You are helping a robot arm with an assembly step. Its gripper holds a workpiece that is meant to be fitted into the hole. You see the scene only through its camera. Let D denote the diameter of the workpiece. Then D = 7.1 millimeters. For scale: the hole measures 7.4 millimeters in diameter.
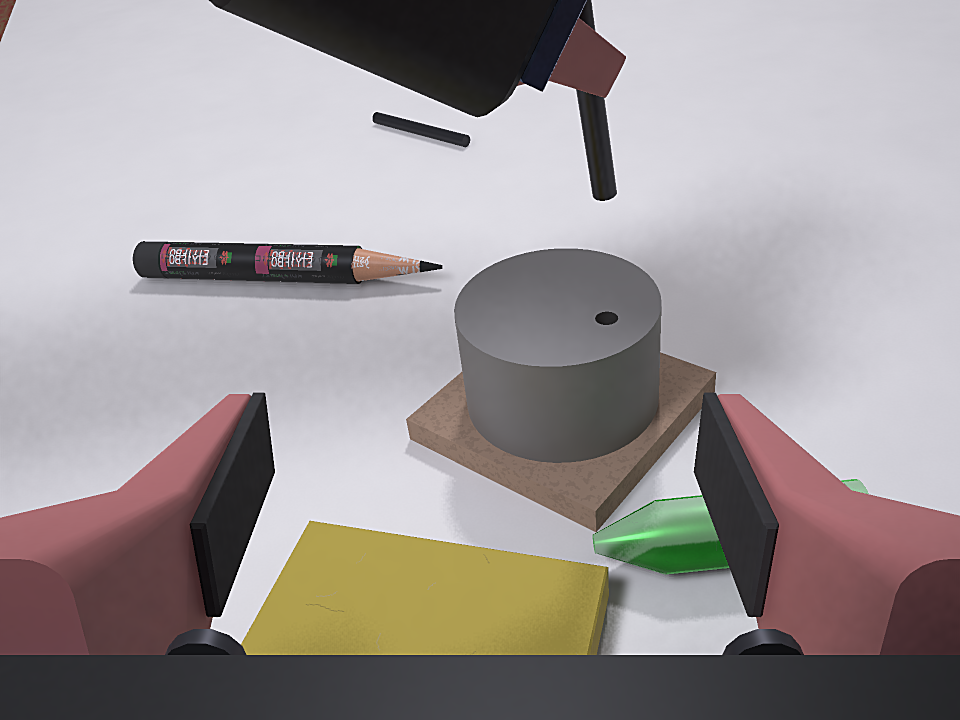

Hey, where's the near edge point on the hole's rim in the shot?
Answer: (606, 325)
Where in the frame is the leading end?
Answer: (604, 193)
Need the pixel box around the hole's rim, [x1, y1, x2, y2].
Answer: [595, 311, 618, 324]
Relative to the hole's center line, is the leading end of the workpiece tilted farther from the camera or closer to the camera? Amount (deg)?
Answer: farther, 6°
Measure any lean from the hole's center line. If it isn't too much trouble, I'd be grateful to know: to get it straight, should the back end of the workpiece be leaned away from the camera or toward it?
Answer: Away
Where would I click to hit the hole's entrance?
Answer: (606, 318)
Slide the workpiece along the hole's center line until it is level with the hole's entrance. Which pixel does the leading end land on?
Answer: (606, 318)
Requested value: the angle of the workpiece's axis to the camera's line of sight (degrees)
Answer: 56°
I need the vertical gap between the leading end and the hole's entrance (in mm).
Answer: 44.2 mm
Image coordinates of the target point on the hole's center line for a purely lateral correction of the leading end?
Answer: (604, 193)
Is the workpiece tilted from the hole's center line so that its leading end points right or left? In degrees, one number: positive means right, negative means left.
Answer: 6
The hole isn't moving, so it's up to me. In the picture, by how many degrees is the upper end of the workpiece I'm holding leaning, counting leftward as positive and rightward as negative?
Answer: 6°
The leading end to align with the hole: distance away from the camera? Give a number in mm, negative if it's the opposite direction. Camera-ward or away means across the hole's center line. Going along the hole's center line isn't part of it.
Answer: 0.1
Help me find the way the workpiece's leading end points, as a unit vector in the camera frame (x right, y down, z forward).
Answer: [0.21, 0.71, 0.68]
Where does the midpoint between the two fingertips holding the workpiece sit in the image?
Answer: (600, 69)
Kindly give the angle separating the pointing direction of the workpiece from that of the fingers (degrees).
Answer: 46°
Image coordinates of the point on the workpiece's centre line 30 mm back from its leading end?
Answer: (591, 99)
